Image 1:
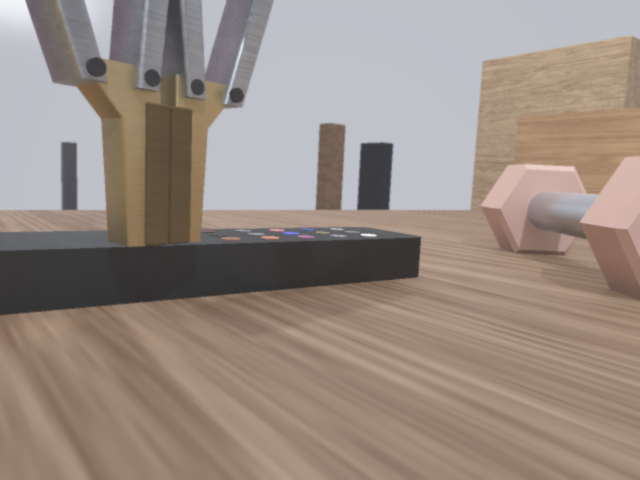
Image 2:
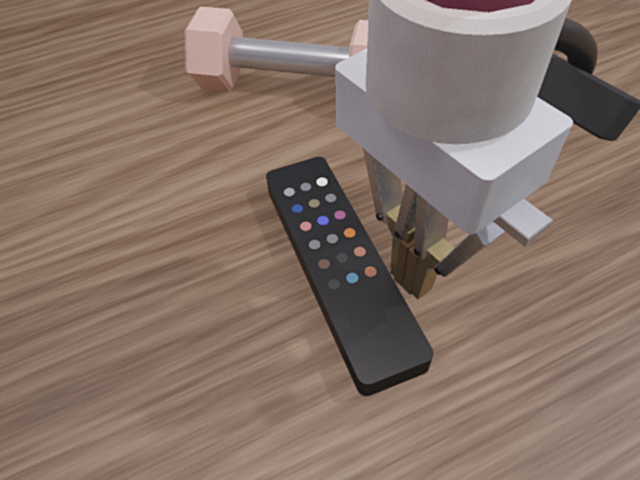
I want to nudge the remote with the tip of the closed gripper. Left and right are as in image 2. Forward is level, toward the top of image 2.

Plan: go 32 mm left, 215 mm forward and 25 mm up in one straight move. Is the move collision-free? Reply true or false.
false
